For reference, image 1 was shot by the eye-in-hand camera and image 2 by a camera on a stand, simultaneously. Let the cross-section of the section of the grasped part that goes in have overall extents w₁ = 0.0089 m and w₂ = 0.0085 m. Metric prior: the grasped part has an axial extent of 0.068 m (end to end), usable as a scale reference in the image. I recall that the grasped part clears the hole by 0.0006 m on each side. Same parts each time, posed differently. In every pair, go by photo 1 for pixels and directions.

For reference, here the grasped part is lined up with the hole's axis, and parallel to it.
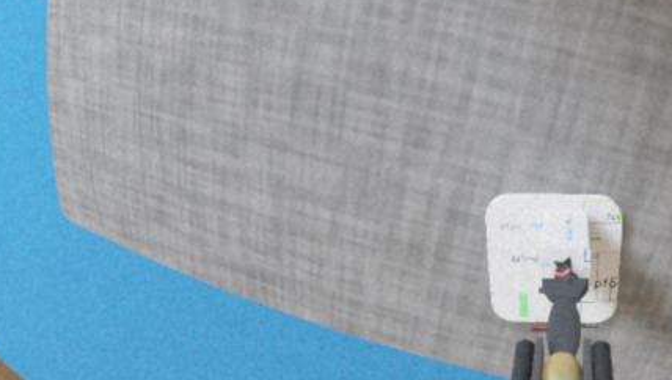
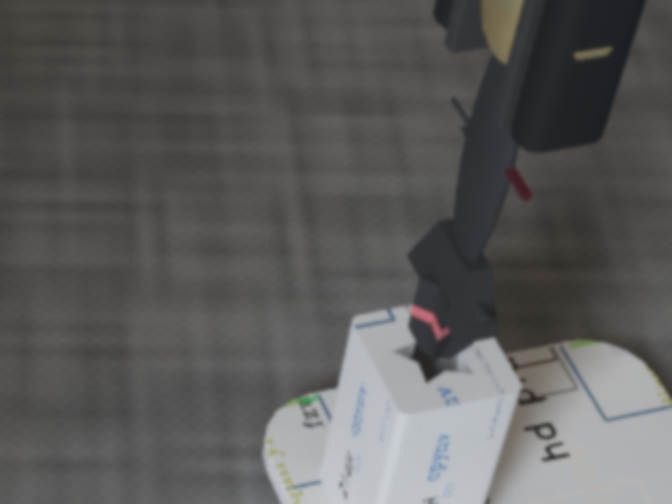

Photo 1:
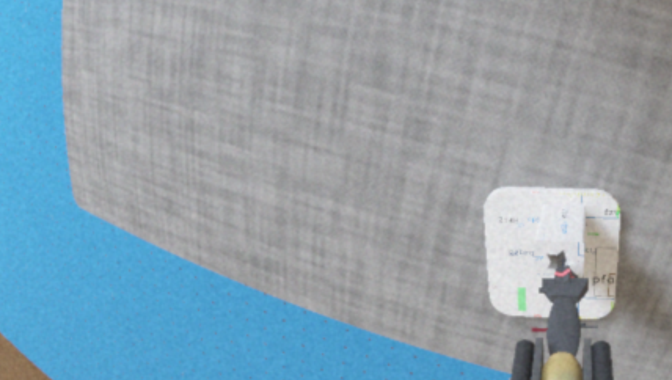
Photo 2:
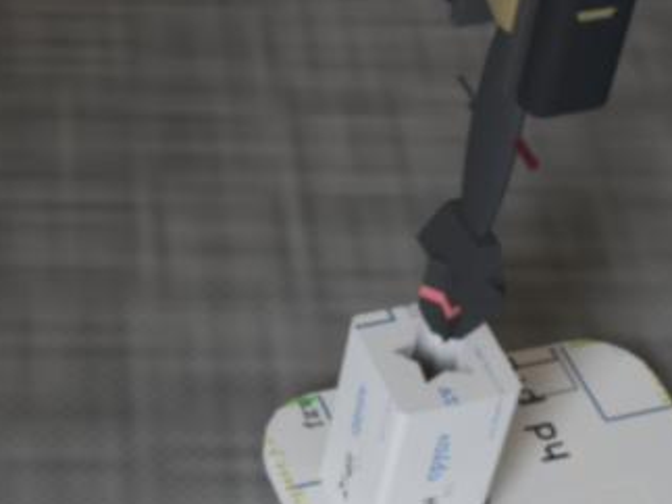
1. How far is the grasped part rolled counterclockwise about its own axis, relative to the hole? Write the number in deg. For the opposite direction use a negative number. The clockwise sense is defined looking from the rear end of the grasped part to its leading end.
0
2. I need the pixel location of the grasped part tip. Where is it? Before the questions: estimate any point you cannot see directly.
[565, 269]
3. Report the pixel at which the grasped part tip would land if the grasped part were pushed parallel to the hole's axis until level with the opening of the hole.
[565, 268]
